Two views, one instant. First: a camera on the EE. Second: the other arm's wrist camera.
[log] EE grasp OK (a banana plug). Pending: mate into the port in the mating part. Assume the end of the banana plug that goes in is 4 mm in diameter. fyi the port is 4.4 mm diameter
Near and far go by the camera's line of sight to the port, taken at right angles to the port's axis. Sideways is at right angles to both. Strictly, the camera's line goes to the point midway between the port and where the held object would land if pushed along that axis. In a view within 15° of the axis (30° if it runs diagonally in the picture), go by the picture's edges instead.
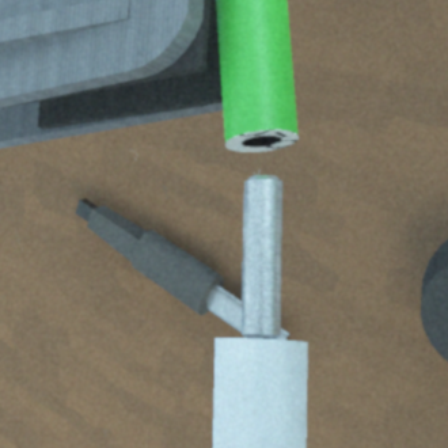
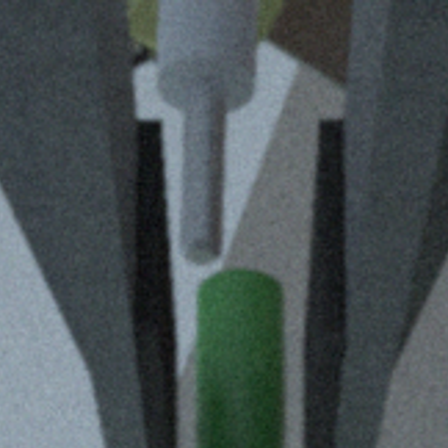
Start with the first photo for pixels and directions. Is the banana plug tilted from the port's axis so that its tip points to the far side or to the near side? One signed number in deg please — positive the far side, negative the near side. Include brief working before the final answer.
If it were straight, the banana plug would be seen about 75° from end-on
It's seen about 78° from end-on
Its back end leans 78 - 75 = 3° to the far side, so its tip points to the near side
=> -3
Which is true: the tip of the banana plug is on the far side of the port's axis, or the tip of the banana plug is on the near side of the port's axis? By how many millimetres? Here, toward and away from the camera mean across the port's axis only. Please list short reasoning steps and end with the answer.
The first photo: tip at [263, 177], port at [261, 141]
The second photo: tip at [200, 257], port at [240, 295]
Let g be the gap along the axis, d the offset away from the first photo's camera, and s the offset to the right in the first photo
s ≈ -0.1 mm
In the first photo it looks 4.0 mm out along the axis: 0.95 g + 0.3 d = 4.0
In the second photo it looks -3.6 mm across the axis (right is positive): 0.89 d + 0.45 s = -3.6
Solving: g = 5.5 mm, d = -4.0 mm
=> near side, 4.0 mm
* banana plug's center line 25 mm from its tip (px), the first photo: [259, 405]
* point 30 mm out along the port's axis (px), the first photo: [280, 403]
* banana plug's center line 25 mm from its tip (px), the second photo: [208, 22]
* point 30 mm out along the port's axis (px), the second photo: [240, 31]
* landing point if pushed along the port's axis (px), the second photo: [200, 307]
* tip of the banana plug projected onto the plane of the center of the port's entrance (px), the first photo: [260, 130]
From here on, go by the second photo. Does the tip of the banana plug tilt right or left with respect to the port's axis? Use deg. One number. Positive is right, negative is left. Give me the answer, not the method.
-1
